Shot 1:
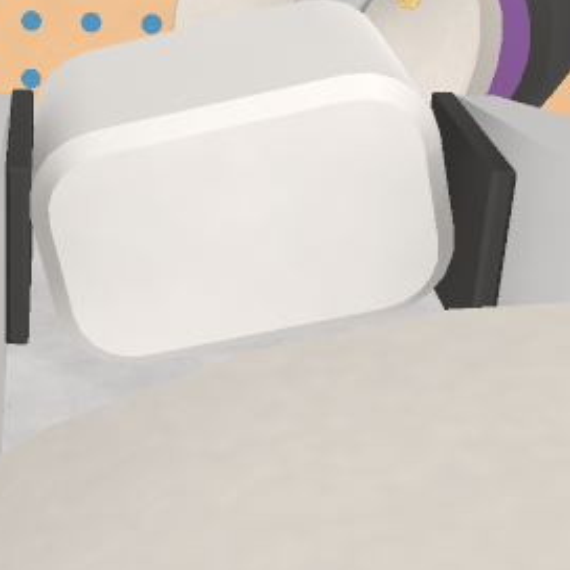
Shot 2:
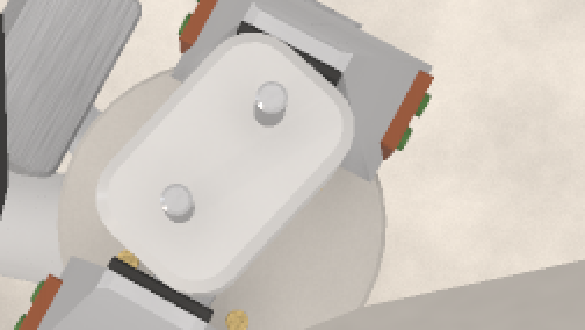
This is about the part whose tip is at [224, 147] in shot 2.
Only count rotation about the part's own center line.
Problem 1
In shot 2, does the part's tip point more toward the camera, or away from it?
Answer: Toward
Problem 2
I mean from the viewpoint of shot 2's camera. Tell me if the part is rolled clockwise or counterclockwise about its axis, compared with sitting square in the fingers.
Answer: Clockwise
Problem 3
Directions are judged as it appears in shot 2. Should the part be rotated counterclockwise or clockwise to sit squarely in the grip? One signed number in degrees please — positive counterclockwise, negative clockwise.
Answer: +14.2
